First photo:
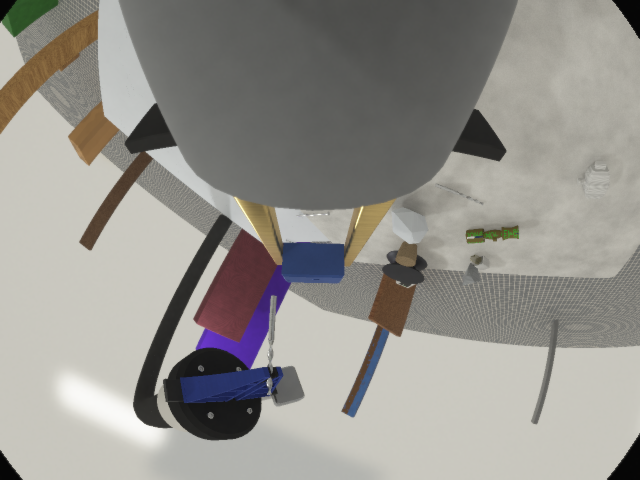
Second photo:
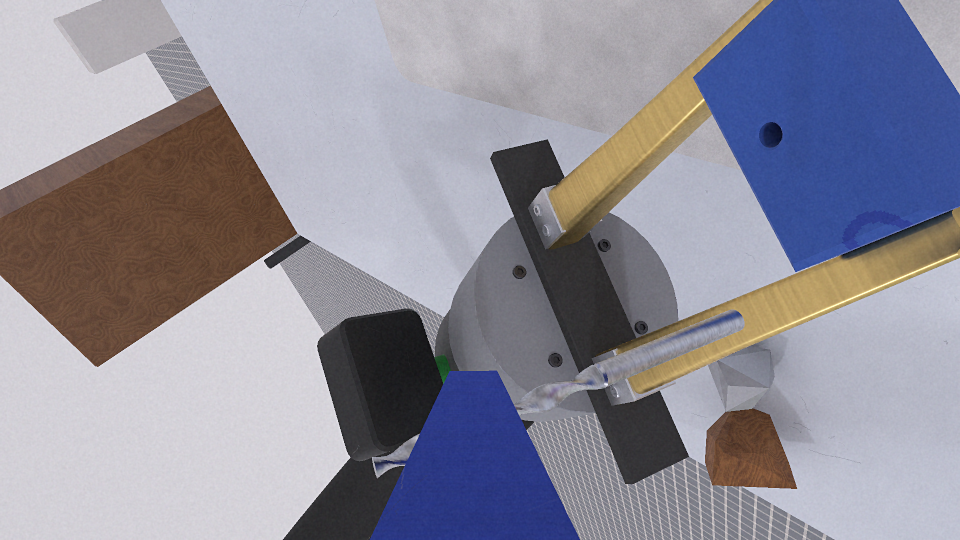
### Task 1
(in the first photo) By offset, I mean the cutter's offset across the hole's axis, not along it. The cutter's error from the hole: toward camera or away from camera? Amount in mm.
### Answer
Toward camera, 9.0 mm.
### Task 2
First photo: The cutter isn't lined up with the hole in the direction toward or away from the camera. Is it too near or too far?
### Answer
Too near
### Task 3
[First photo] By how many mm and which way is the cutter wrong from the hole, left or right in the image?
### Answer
26.8 mm left
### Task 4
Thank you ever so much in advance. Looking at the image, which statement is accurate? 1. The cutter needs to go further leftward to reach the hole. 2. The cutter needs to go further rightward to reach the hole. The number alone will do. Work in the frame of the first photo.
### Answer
2
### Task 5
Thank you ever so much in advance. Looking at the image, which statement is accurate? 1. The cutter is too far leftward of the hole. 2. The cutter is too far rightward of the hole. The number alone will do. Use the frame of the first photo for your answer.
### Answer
1
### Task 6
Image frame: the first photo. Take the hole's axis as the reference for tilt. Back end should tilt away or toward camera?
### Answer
away
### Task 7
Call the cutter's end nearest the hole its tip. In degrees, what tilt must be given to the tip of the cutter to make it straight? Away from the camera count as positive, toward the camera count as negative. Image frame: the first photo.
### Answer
-4°
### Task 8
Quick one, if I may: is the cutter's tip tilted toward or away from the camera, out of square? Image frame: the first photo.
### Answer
Away
